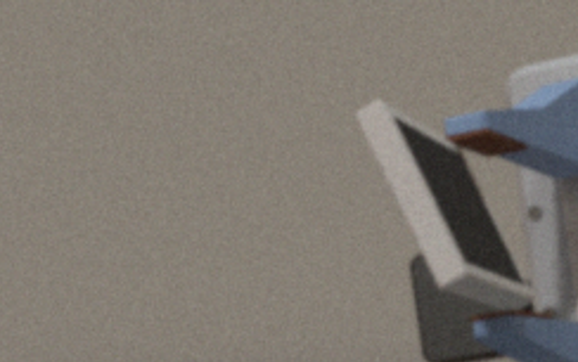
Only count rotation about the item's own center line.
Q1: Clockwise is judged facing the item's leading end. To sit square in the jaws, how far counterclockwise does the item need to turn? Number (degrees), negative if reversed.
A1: -19

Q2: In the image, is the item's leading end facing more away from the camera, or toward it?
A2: Toward
